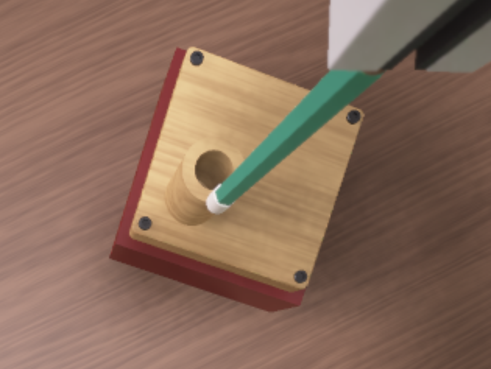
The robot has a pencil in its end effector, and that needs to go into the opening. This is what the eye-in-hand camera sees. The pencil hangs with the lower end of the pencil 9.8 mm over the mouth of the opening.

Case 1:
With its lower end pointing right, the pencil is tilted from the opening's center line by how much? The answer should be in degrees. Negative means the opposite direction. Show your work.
Lower end at (216, 203)
50 mm back along its center line: (254, 167)
If it were straight, that would be at (257, 161)
The difference has a component of 2.9 px left
At about 2.99 px/mm, that's 2.9 / 2.99 = 1.0 mm
Its back end leans asin(1.0 / 50) = 1° that way, so its lower end points right
Answer: 1
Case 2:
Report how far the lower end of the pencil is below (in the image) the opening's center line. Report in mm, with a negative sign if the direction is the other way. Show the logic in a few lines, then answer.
Lower end at (216, 203), opening at (213, 170)
Gap along the axis ≈ 9.8 mm
Pushed straight in, it lands at (210, 209)
Its miss has a component of 39.2 px down in the image
Scale that way ≈ 2.39 px/mm
Offset = 39.2 / 2.39 = 16.4 mm
Answer: 16.4
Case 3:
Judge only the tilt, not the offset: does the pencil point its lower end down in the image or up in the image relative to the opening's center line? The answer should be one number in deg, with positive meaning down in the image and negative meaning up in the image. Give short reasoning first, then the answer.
Lower end at (216, 203)
50 mm back along its center line: (254, 167)
If it were straight, that would be at (257, 161)
The difference has a component of 5.8 px down in the image
At about 3.15 px/mm, that's 5.8 / 3.15 = 1.8 mm
Its back end leans asin(1.8 / 50) = 2° that way, so its lower end points up in the image
Answer: -2
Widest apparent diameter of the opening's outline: 40 px
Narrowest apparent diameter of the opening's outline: 38 px
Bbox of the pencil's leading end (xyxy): [208, 194, 225, 211]
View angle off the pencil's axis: 18 deg
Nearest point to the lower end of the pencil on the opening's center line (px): (220, 162)
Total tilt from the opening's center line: 2 deg
